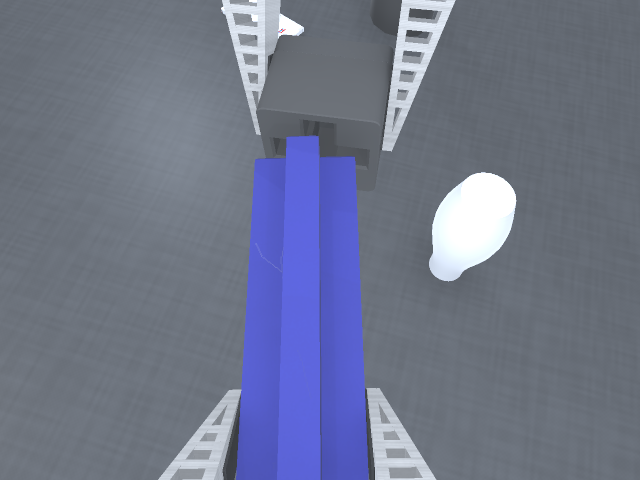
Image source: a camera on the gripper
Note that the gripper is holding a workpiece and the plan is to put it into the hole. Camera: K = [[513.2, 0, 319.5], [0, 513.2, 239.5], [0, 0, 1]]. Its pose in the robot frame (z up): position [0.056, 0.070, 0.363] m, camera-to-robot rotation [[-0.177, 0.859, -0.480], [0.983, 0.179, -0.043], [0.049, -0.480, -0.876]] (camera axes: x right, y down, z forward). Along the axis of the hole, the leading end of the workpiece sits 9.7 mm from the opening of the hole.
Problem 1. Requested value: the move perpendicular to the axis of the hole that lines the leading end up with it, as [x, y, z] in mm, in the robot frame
[-0.3, 3.5, -6.5]
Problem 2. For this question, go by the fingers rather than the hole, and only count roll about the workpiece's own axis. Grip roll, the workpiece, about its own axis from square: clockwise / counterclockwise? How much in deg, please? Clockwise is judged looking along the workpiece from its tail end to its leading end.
0 deg
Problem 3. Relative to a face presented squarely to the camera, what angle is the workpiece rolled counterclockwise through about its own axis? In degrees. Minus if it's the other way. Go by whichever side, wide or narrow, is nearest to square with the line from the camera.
4
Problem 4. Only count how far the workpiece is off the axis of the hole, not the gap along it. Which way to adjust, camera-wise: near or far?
Far.
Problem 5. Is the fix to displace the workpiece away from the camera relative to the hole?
Yes
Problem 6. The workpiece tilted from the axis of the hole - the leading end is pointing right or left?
left
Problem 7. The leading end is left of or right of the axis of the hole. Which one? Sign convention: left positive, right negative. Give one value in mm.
4
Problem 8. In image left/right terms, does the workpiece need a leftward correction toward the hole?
No
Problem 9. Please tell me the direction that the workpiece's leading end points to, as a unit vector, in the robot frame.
[-0.98, -0.19, 0.05]
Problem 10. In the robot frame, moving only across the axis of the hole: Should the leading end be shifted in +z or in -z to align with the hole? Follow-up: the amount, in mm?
-z, 6 mm
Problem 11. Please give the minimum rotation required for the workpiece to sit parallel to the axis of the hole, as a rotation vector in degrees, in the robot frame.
[-1, 0, -11]
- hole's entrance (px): (319, 153)
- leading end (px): (305, 163)
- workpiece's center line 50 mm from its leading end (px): (304, 298)
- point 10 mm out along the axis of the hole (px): (314, 176)
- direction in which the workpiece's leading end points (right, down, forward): [-0.01, -0.90, 0.43]
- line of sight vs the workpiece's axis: 56 deg
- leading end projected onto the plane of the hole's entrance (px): (310, 141)
